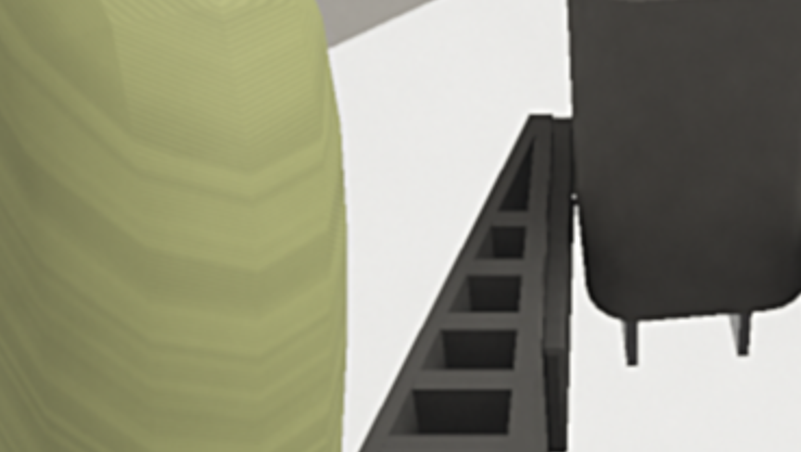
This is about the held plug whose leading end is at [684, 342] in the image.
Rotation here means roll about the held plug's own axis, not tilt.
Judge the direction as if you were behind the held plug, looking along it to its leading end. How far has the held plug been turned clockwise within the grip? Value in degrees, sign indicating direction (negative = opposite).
-6
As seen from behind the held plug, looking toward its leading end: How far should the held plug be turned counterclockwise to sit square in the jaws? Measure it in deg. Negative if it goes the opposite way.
-6
